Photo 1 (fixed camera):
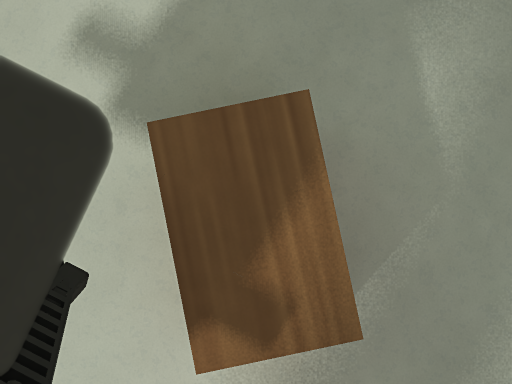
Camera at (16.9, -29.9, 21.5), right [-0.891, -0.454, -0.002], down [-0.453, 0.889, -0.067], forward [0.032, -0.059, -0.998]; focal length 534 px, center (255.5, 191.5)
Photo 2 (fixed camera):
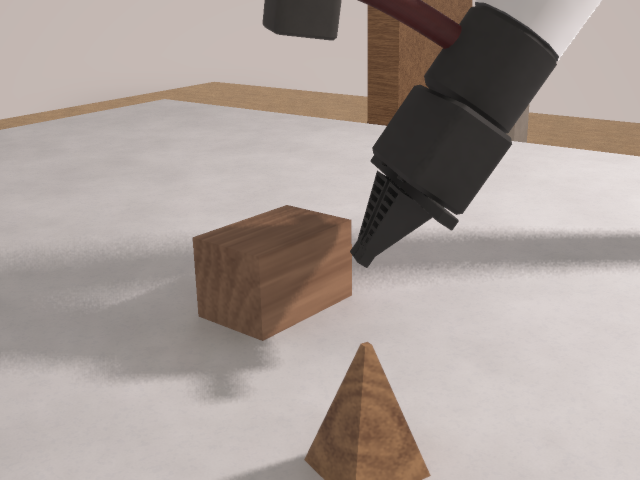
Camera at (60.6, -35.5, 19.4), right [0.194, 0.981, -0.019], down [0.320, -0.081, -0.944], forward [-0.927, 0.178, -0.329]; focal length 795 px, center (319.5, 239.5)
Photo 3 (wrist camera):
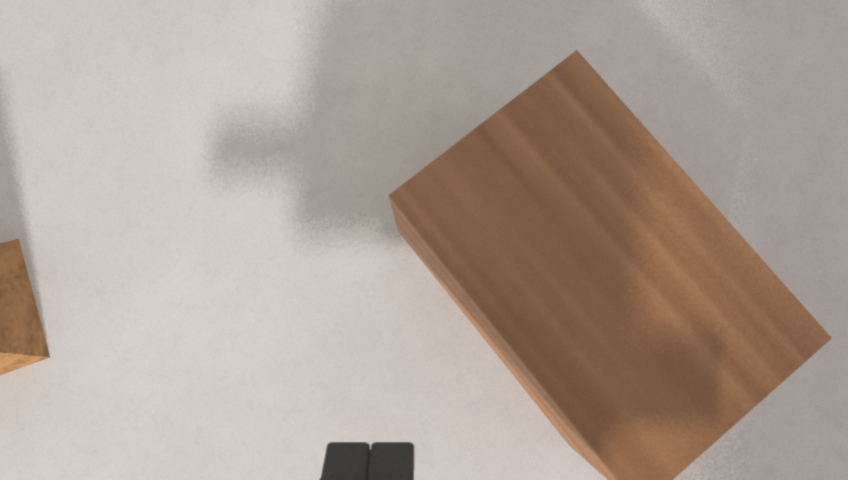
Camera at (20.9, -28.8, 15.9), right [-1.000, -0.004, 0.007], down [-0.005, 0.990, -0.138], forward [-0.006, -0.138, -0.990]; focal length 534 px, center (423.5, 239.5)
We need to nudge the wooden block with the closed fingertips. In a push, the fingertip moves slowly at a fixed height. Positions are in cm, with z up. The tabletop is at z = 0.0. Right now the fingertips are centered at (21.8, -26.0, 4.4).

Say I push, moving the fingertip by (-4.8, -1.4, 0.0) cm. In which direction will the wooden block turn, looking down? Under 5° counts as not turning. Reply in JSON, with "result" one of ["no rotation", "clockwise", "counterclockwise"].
{"result": "counterclockwise"}

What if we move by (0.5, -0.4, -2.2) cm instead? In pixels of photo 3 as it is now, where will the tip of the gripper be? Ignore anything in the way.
(358, 411)
